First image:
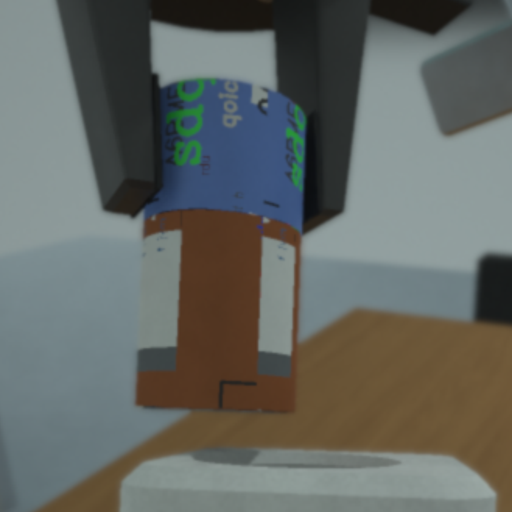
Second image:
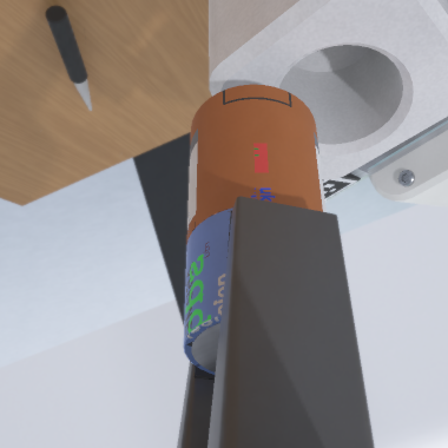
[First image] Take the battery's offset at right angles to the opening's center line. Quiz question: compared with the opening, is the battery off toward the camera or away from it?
Away from it
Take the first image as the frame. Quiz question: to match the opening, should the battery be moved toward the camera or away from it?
Toward it
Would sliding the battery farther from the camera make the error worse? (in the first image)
Yes
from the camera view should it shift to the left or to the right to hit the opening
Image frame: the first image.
to the right
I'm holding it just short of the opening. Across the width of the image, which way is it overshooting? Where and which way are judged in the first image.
To the left.
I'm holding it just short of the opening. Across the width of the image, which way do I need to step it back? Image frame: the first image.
To the right.
